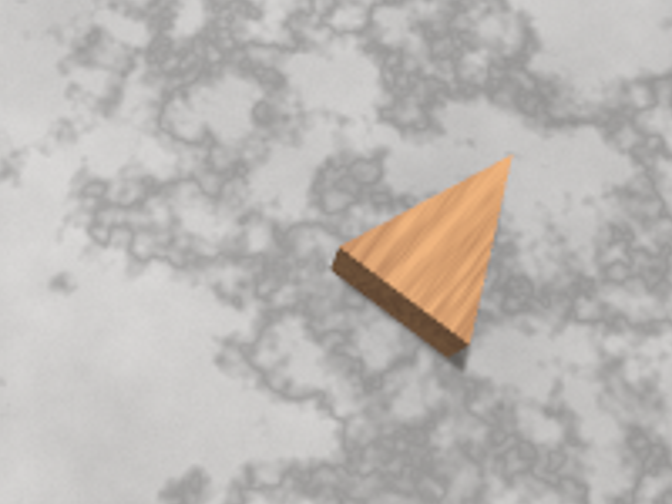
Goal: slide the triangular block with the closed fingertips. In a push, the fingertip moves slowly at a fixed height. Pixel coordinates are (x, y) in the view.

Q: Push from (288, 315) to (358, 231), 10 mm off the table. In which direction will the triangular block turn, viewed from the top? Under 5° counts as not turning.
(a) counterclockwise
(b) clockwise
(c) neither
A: b
